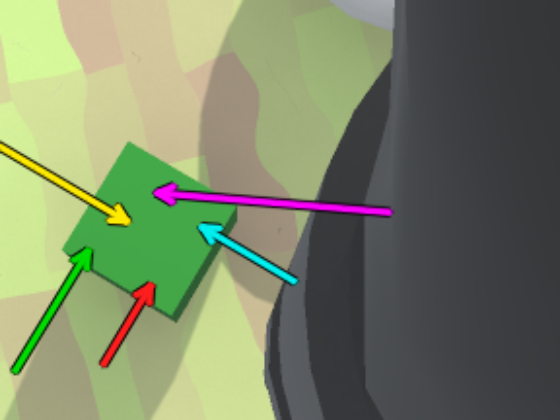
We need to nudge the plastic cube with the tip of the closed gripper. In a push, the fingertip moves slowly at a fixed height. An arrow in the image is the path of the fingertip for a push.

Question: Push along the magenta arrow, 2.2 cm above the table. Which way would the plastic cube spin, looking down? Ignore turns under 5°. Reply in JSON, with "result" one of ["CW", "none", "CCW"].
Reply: {"result": "CCW"}
